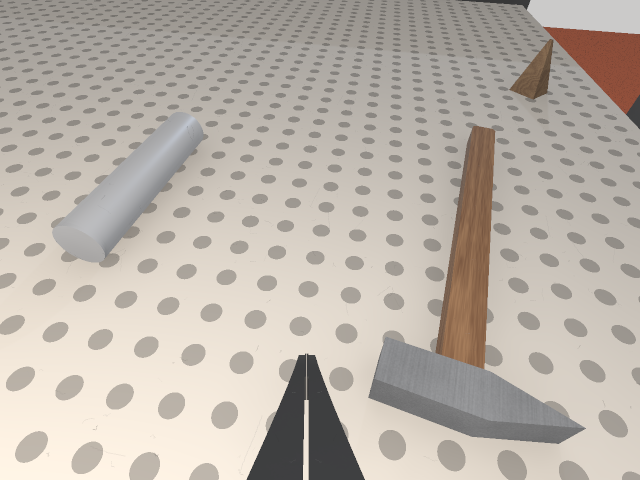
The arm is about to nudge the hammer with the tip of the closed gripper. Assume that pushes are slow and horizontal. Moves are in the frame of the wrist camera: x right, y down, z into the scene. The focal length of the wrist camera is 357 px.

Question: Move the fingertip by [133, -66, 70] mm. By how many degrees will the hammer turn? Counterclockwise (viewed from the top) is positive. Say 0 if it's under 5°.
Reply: -16

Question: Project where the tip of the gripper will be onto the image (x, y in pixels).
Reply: [512, 226]

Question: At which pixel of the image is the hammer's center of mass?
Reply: [454, 353]
